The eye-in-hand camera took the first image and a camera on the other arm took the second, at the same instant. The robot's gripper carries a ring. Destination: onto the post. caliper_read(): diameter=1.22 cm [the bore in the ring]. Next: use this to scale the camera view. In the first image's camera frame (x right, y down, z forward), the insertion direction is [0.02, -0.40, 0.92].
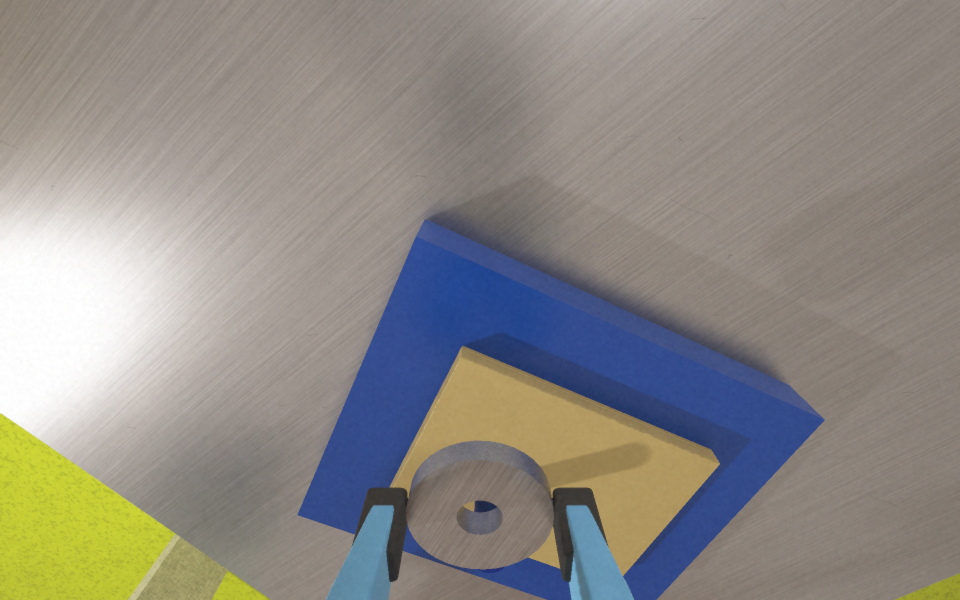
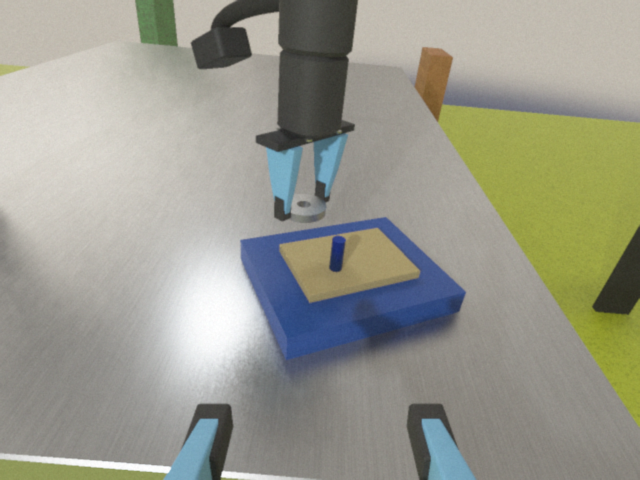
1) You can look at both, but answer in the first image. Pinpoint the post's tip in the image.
(489,560)
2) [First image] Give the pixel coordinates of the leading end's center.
(480,496)
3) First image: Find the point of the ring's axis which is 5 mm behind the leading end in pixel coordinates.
(479,510)
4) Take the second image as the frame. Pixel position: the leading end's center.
(303,211)
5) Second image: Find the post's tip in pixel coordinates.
(339,239)
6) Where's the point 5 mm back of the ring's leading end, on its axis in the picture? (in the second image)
(303,206)
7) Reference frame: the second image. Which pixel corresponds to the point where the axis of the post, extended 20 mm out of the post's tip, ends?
(341,218)
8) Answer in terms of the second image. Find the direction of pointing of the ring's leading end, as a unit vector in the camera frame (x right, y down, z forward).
[-0.08, 0.84, 0.54]
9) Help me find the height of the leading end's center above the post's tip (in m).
0.0105 m
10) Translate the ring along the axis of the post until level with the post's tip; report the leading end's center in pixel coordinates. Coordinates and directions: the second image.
(302,222)
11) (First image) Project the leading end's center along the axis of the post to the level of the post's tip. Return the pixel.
(480,468)
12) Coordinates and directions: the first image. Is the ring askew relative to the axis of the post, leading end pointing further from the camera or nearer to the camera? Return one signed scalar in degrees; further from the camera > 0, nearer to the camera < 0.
0
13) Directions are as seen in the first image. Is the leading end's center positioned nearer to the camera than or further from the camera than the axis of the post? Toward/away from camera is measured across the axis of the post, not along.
nearer
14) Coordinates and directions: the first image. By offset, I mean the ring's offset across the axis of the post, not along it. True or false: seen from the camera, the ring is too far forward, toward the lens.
True
